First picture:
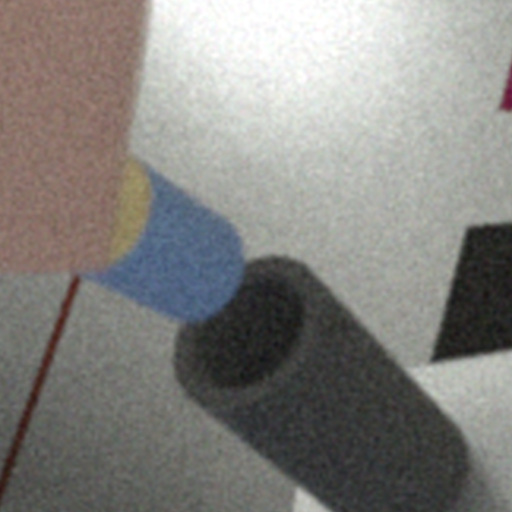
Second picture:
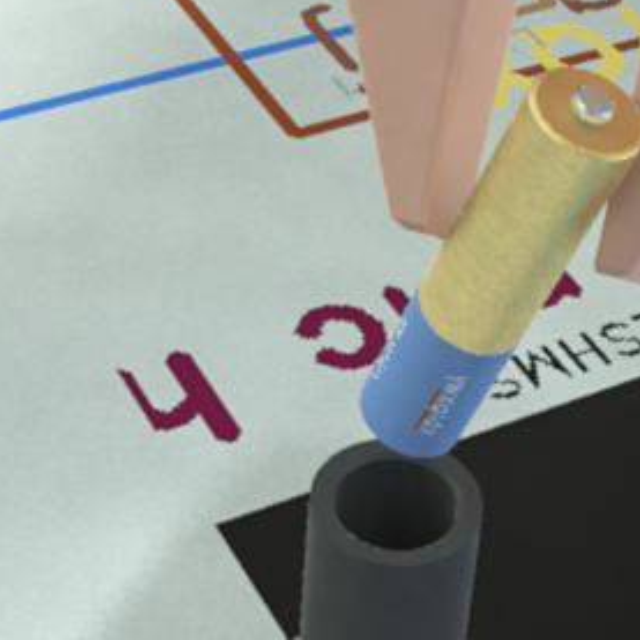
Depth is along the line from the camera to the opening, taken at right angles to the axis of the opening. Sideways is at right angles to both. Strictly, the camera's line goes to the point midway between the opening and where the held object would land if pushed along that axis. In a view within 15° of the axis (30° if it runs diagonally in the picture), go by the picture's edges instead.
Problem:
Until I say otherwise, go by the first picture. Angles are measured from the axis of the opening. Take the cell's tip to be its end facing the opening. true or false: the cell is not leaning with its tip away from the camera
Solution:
false
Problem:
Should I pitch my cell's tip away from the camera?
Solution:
No.
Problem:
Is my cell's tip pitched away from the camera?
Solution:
Yes.
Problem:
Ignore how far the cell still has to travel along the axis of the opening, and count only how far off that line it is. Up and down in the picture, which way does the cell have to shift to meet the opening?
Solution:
Down
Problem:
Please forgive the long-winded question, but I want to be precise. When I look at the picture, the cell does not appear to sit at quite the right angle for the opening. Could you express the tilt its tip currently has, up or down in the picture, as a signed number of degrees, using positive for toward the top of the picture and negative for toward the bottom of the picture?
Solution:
+7°
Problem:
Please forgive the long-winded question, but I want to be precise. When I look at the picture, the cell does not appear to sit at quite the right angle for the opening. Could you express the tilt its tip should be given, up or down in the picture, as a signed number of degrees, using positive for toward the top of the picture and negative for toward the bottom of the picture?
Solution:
-7°
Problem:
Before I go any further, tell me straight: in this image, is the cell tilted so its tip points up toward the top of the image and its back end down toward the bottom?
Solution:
Yes
